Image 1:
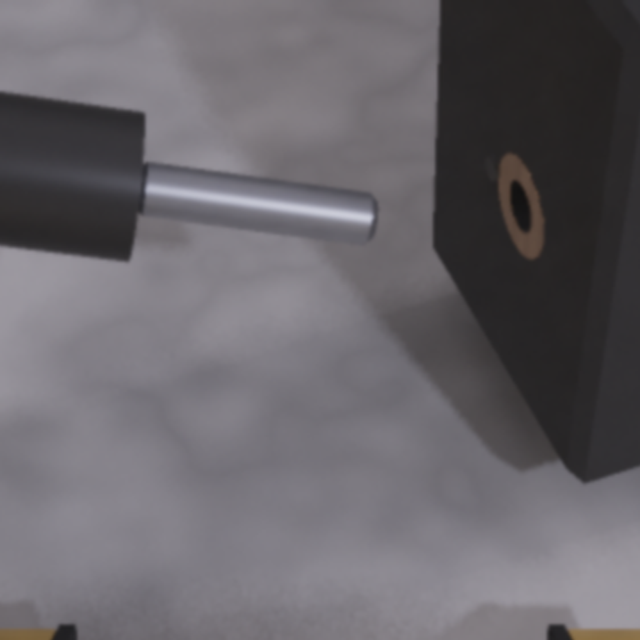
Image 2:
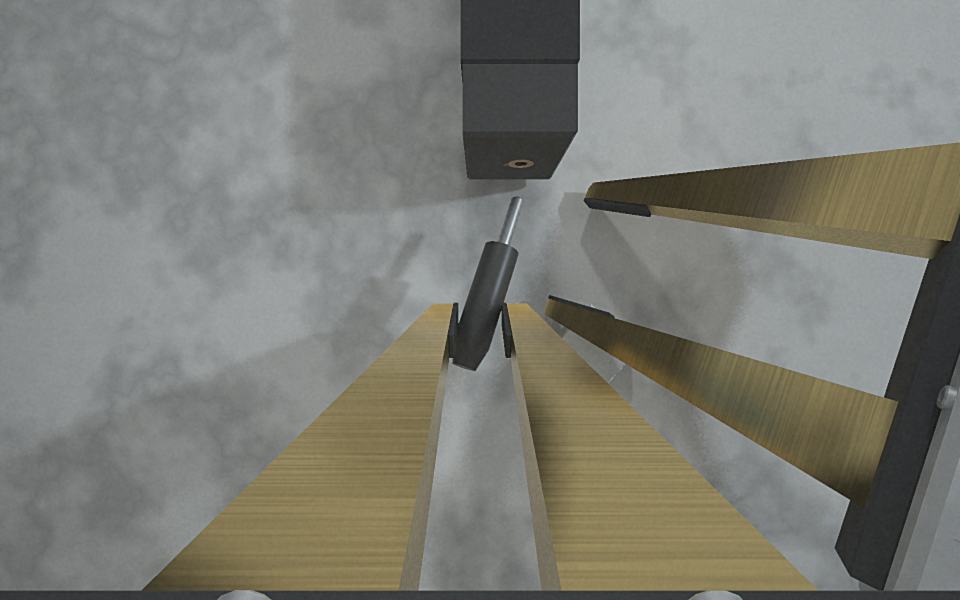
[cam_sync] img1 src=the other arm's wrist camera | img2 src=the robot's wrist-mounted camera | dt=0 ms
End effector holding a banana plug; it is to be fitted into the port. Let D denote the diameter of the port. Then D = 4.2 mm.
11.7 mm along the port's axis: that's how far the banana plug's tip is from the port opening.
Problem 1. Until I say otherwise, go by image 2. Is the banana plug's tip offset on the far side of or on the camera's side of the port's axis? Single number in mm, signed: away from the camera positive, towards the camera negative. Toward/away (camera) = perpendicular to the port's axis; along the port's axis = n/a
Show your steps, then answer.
Image 2: tip at (518, 198), port at (520, 163)
Image 1: tip at (374, 220), port at (520, 206)
Let g be the gap along the axis, d the offset away from image 2's camera, and s the offset to the right in image 2
s ≈ -0.9 mm
In image 2 it looks 10.6 mm out along the axis: 0.95 g + 0.3 d = 10.6
In image 1 it looks -2.0 mm across the axis (down is positive): 0.77 d + 0.64 s = -2.0
Solving: g = 11.7 mm, d = -1.8 mm
Final answer: -1.8

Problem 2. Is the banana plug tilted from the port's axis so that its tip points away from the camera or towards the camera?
away

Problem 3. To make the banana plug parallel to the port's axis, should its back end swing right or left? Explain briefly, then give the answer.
Tip at (518, 198)
50 mm back along its center line: (470, 348)
If it were straight, that would be at (518, 356)
The difference has a component of 45.5 px left
At about 3.29 px/mm, that's 45.5 / 3.29 = 13.8 mm
Its back end leans asin(13.8 / 50) = 16° that way, so its tip points right
Final answer: right

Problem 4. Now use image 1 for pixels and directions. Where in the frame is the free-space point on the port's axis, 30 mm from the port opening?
(150, 312)

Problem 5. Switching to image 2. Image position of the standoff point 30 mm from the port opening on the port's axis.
(520, 256)

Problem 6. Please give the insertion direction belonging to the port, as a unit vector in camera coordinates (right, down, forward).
[0.00, -1.00, 0.00]

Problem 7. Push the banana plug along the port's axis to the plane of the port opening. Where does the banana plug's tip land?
(518, 161)

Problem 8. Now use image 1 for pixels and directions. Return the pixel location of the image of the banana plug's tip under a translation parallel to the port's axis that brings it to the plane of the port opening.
(516, 179)
